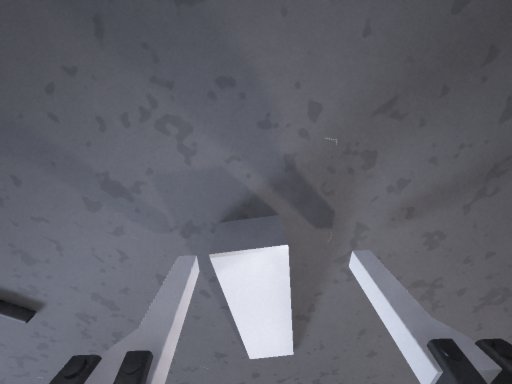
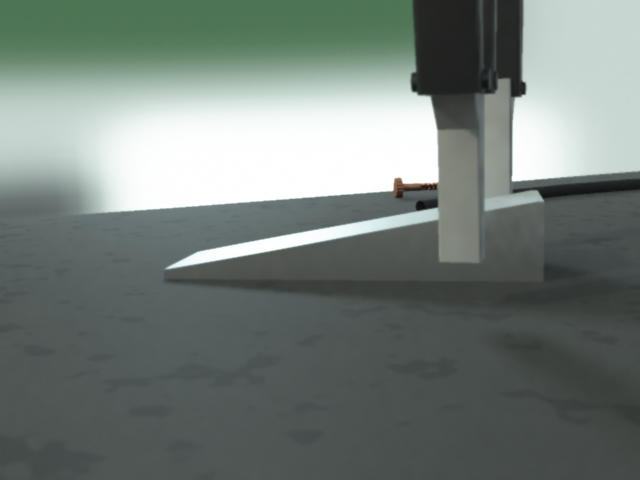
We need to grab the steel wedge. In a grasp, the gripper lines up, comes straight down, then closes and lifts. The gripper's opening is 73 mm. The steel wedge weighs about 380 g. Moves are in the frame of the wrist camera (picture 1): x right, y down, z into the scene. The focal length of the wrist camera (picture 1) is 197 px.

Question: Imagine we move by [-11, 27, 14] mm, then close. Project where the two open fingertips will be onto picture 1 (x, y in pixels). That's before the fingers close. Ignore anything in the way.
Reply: [185, 304] and [317, 299]

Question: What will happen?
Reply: It's held firmly, and lifts cleanly.
